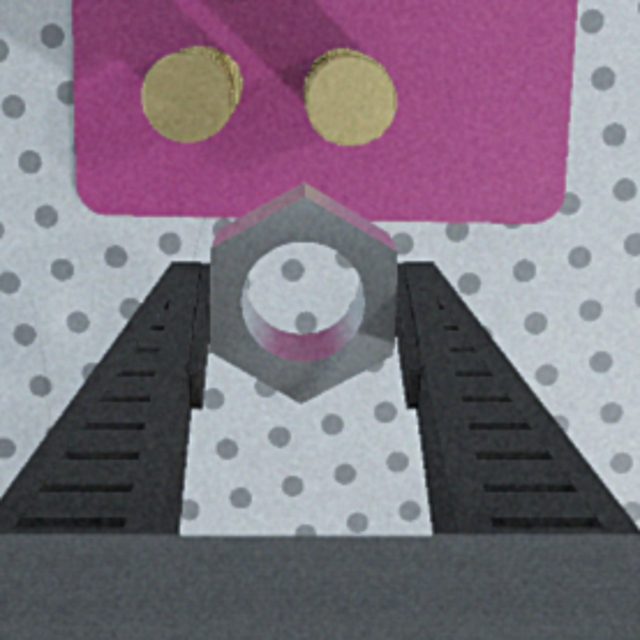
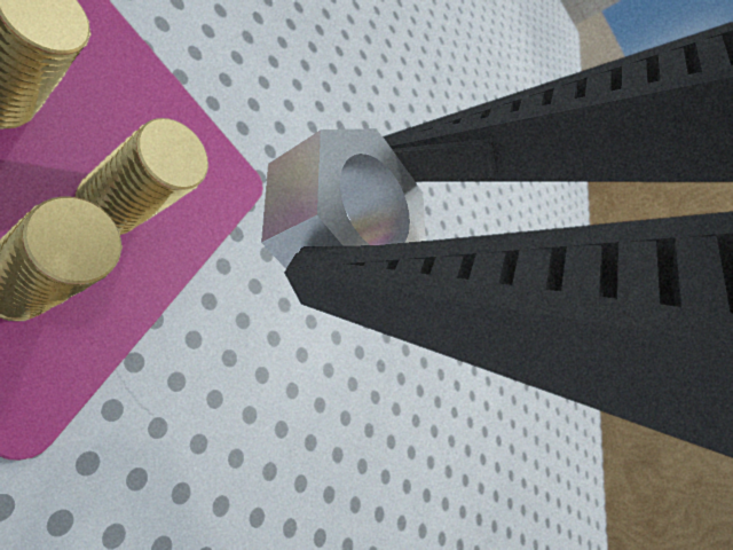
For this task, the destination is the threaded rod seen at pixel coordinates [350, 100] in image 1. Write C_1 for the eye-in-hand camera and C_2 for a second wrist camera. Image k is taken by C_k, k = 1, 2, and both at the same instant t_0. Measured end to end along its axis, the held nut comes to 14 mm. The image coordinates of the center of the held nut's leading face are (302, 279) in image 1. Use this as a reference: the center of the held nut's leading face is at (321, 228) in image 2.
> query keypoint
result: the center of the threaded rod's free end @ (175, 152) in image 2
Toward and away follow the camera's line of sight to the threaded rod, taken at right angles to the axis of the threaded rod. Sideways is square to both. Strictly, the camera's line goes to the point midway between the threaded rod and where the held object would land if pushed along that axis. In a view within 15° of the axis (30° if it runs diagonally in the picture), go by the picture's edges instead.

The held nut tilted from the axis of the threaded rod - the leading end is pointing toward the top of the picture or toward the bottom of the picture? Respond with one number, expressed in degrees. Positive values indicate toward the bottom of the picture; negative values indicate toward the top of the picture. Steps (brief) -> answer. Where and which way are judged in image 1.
Leading end at (302, 279)
10 mm back along its center line: (302, 296)
If it were straight, that would be at (302, 296)
The difference has a component of 0.7 px toward the top of the picture
At about 6.85 px/mm, that's 0.7 / 6.85 = 0.1 mm
Its tail end leans asin(0.1 / 10) = 1° that way, so its leading end points toward the bottom of the picture
Answer: 1
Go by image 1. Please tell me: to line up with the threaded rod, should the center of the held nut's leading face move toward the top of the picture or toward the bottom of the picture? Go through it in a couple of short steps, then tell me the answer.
Leading end at (302, 279), threaded rod at (350, 100)
Gap along the axis ≈ 26.1 mm
Pushed straight on, it lands at (301, 242)
Its miss has a component of 141.8 px toward the bottom of the picture
Scale that way ≈ 5.73 px/mm
Offset = 141.8 / 5.73 = 24.7 mm
Answer: Up
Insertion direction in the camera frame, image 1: [0.01, -0.19, 0.98]
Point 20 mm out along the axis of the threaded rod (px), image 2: (230, 109)
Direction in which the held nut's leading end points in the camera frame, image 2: [-0.72, 0.27, 0.64]
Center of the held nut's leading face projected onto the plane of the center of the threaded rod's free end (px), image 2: (238, 264)
